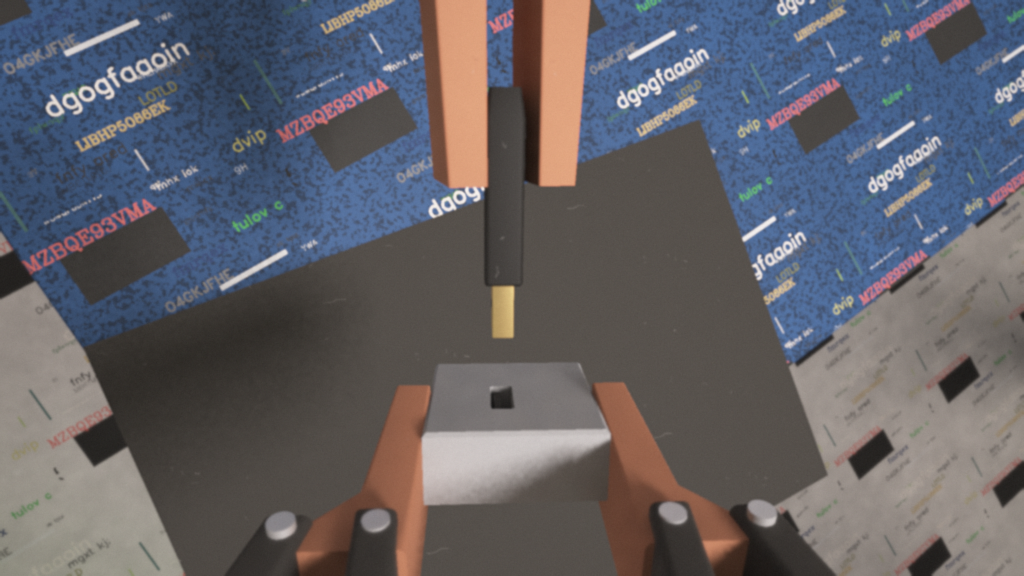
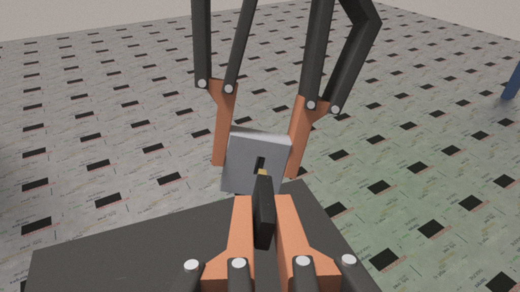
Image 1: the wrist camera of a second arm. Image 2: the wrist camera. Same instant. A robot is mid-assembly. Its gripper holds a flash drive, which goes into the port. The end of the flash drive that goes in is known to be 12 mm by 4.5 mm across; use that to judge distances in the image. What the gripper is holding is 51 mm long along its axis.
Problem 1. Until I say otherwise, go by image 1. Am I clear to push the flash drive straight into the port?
Yes. It's lined up and straight, so push it straight in.

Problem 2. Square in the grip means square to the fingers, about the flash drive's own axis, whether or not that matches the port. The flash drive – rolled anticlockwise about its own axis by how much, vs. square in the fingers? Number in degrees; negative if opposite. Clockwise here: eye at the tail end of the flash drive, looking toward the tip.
-11.9
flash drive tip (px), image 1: (501, 330)
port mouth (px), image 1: (501, 397)
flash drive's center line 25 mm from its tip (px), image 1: (502, 218)
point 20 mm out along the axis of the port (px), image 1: (501, 313)
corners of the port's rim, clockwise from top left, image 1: (489, 386), (511, 386), (514, 408), (490, 409)
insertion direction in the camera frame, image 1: [-0.01, 0.97, 0.24]
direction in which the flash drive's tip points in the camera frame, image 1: [-0.01, 0.97, 0.24]
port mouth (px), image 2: (259, 165)
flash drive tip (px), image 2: (260, 178)
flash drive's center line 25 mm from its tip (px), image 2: (262, 202)
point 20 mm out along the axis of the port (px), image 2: (260, 181)
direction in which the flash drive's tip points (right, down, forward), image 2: [-0.03, -0.38, 0.92]
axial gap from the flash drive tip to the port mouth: 16 mm
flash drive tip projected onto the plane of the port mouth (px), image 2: (259, 165)
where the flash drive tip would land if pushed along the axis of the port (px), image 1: (501, 397)
